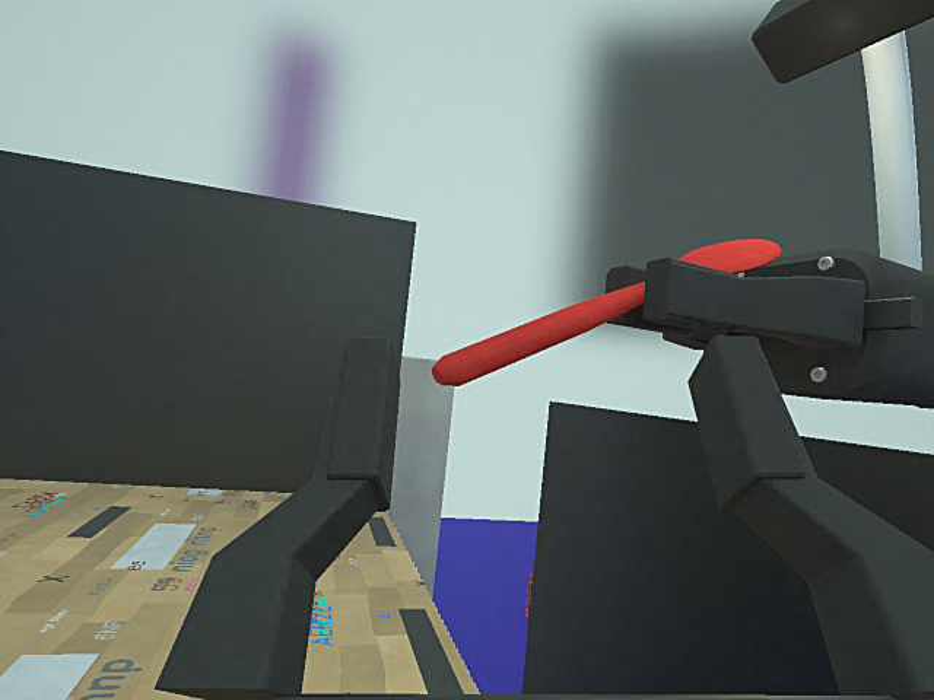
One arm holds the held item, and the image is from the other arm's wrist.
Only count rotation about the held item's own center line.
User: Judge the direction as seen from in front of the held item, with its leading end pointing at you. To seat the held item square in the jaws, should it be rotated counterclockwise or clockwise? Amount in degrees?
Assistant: counterclockwise, 16 deg
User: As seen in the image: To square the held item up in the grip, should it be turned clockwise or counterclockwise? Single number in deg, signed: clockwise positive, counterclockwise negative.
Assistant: -16
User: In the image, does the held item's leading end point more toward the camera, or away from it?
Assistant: toward
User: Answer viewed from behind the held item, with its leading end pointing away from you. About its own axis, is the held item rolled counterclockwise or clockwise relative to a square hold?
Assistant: counterclockwise
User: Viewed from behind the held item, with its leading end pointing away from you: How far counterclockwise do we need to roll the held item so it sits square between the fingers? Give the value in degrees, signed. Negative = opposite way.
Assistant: -16
